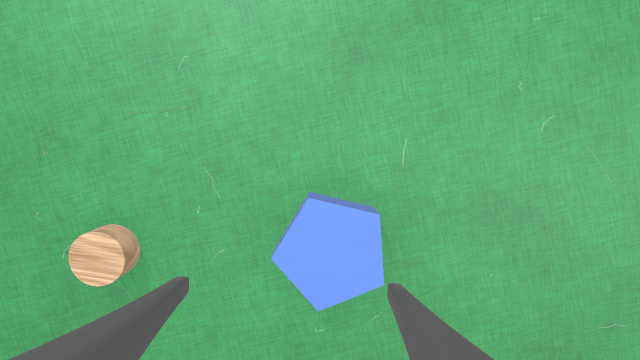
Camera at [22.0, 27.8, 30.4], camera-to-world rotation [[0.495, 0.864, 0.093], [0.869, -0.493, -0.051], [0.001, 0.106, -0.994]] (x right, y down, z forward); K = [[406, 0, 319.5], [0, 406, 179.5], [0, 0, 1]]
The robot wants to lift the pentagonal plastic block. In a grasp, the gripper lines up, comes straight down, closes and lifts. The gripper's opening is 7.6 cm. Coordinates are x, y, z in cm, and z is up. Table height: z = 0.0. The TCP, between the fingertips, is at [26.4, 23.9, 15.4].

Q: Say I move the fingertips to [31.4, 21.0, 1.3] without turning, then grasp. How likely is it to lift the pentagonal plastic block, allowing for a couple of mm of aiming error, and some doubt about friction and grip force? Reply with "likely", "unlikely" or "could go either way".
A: unlikely

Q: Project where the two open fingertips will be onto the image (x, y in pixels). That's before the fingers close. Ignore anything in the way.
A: [251, 291] and [353, 294]

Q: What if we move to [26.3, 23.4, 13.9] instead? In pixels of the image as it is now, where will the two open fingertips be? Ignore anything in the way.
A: [188, 275] and [369, 280]

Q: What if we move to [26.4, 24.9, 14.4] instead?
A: [216, 264] and [404, 270]

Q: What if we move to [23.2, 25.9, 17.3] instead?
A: [170, 195] and [403, 202]

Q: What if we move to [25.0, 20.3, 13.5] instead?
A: [114, 282] and [291, 288]
